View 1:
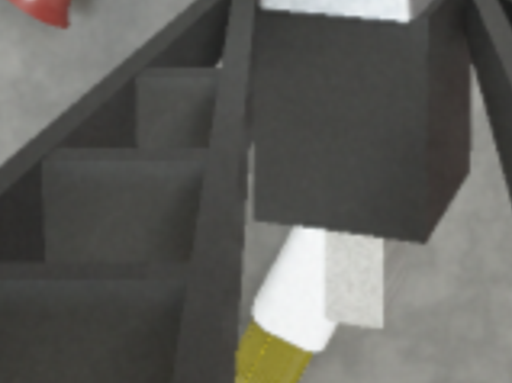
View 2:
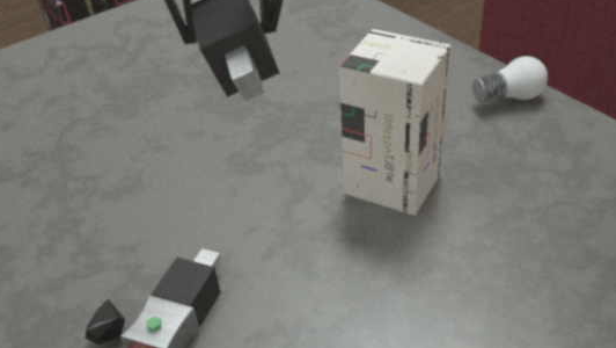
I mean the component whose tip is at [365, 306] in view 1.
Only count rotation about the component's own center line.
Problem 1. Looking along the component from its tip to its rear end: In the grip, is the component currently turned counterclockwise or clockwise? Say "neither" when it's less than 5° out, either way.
Counterclockwise
